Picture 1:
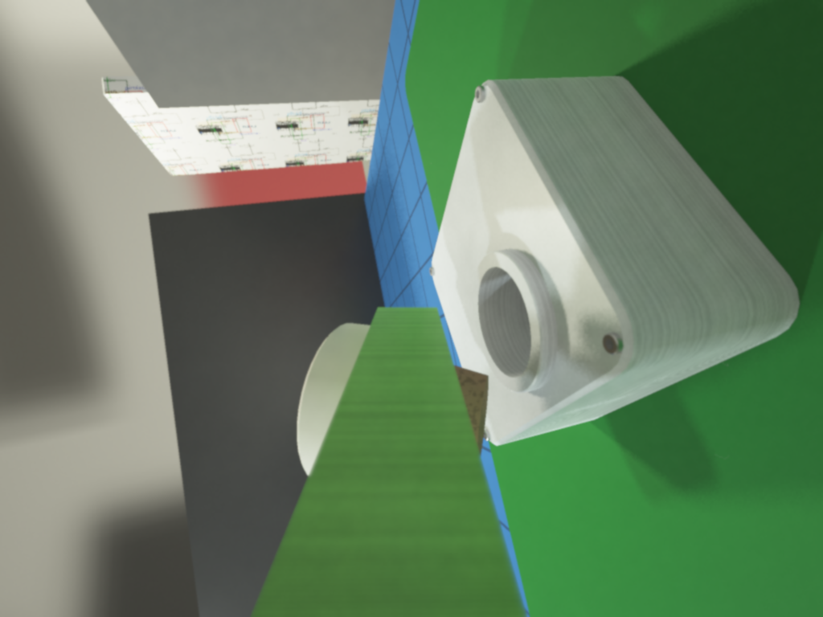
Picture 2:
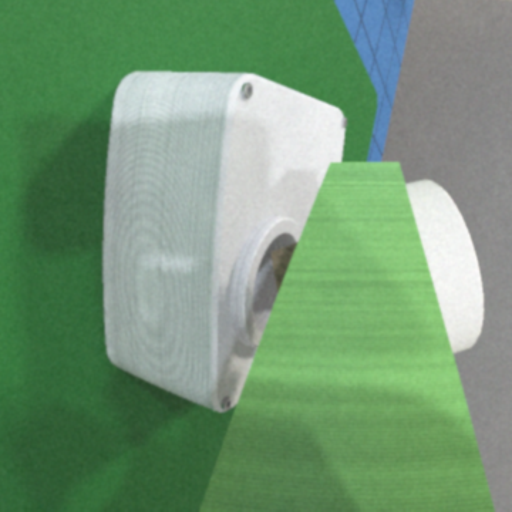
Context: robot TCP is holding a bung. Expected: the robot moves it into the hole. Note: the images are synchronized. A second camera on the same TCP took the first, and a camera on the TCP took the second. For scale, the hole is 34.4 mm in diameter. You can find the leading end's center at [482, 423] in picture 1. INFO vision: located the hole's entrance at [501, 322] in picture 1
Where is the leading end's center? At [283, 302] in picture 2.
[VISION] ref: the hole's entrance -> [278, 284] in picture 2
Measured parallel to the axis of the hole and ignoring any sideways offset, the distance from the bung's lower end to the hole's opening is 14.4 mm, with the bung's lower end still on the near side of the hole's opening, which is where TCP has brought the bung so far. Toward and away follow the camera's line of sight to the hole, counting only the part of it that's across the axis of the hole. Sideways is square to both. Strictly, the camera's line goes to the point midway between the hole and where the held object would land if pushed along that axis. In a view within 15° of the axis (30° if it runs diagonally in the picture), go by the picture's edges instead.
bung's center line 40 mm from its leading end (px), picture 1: [351, 401]
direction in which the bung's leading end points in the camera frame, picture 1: [0.96, 0.10, -0.25]
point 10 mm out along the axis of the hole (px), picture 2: [306, 291]
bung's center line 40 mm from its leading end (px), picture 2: [430, 268]
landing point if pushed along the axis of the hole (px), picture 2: [235, 290]
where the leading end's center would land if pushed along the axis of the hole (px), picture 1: [528, 411]
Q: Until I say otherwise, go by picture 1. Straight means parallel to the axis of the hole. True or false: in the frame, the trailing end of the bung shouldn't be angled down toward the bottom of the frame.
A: False
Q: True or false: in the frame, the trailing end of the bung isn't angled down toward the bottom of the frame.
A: True
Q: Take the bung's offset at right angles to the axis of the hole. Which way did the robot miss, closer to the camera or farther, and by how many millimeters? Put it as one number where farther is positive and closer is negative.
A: -2.9 mm
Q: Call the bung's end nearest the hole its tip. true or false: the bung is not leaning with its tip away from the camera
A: true
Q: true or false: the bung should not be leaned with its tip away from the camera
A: false
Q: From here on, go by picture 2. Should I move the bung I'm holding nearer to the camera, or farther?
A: I should move it farther.
